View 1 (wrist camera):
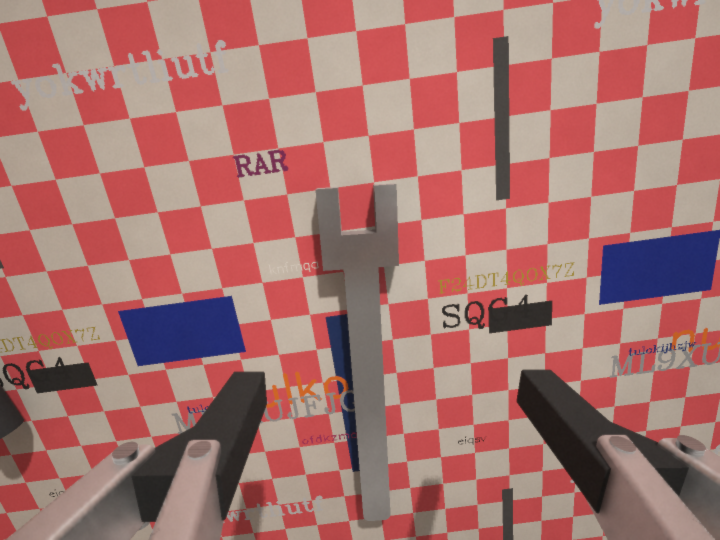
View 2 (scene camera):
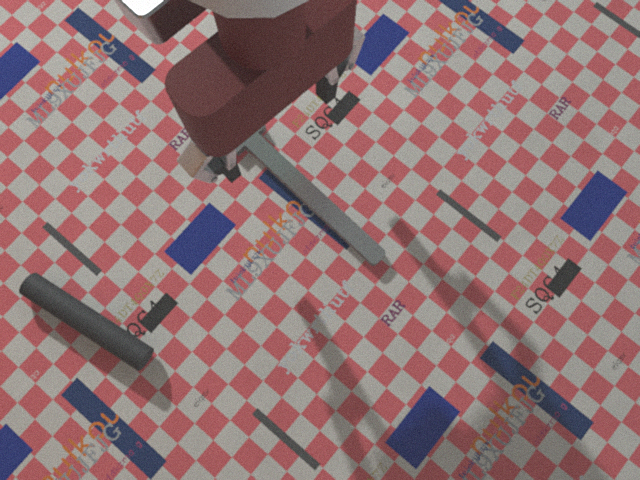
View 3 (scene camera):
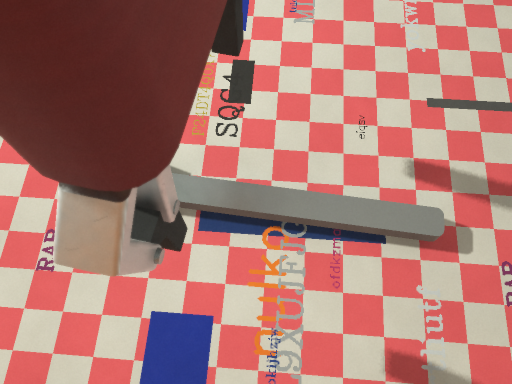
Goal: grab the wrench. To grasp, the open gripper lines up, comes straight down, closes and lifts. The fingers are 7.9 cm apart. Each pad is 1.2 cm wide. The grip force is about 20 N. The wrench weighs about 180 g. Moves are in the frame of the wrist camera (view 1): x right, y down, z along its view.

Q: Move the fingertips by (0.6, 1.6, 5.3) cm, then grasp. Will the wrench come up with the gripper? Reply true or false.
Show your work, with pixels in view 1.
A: Open fingertips: (310, 383) and (480, 382)
Their height above the table: 0.5 cm
Way in: clear.
The fingers overlap it by 0.3 cm from their tips.
Width at the pads: 1.5 cm
Once gripped, the pads press on it about 5° from head-on.
Weight: about 180 g
Center of mass: (366, 359), 1.2 cm horizontally from the middle of where it's gripped
The pads can hold that.
Answer: true

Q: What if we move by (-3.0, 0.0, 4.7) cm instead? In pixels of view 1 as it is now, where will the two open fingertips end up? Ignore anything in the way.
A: (227, 352) and (404, 351)

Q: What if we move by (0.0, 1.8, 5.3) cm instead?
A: (297, 387) and (466, 386)

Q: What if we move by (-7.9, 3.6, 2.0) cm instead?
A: (65, 466) and (281, 463)

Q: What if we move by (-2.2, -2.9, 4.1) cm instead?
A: (241, 287) and (424, 287)
